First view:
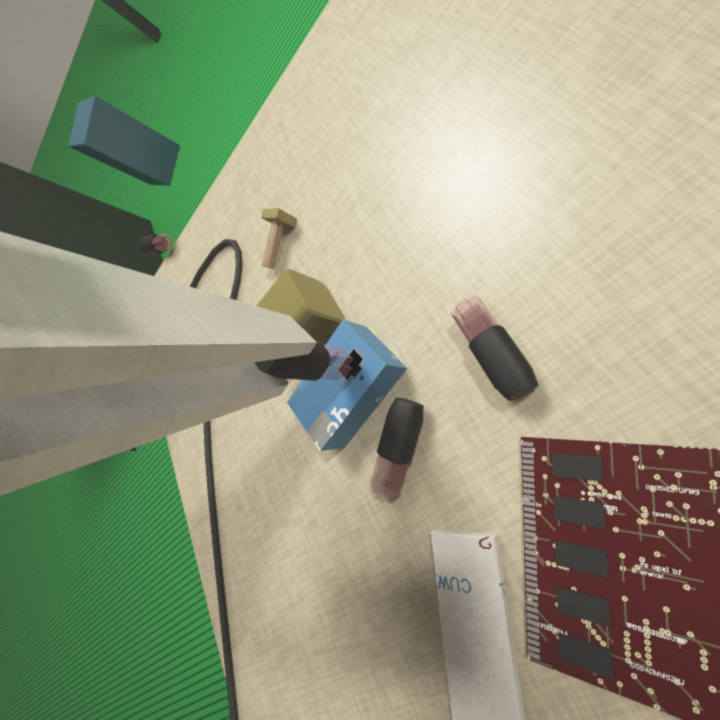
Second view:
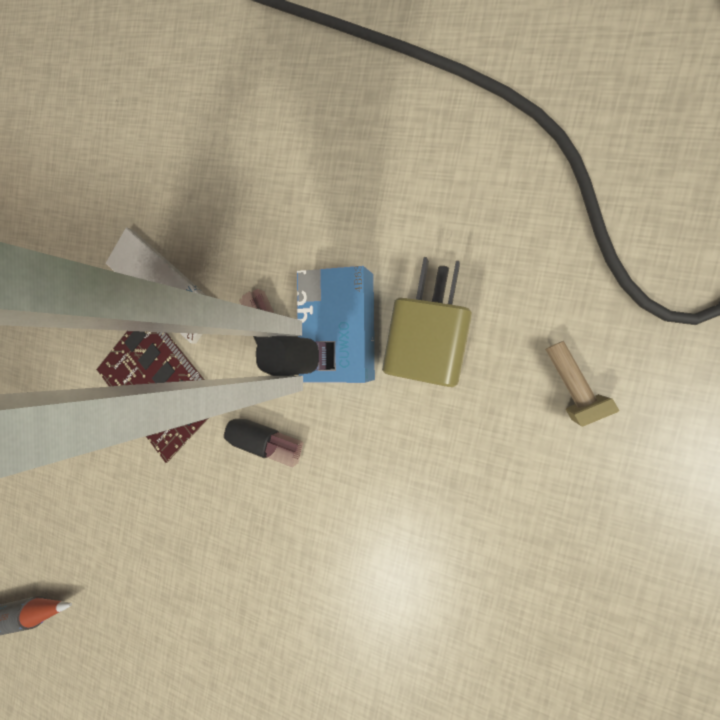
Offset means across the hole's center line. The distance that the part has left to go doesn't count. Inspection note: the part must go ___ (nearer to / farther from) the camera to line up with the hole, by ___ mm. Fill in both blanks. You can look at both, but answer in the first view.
Farther from, 0.9 mm
